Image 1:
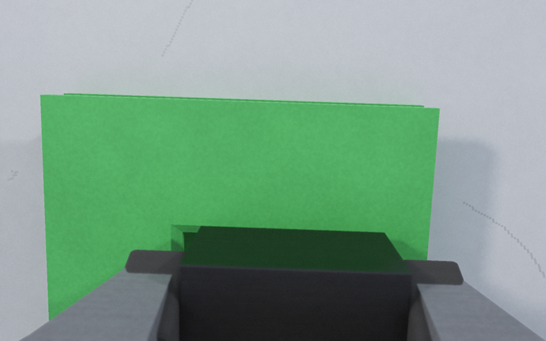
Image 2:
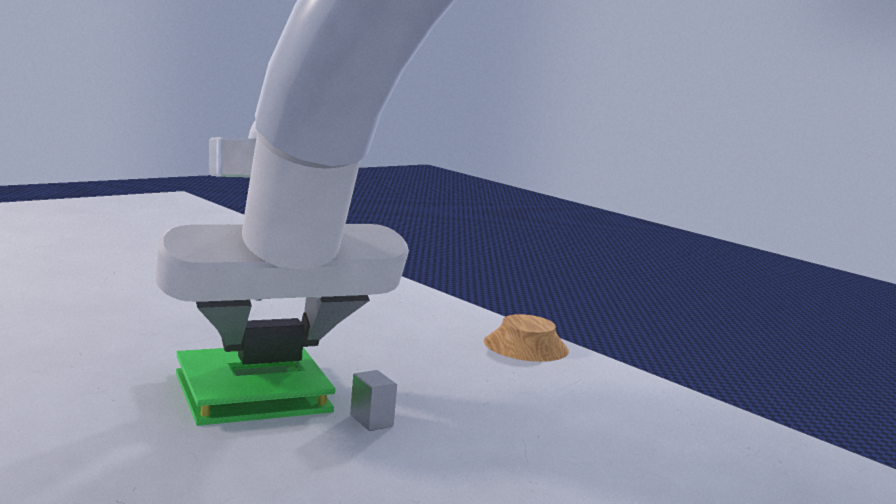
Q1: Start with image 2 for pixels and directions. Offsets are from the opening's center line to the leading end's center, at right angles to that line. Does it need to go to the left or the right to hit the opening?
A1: left
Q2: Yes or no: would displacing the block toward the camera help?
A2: Yes
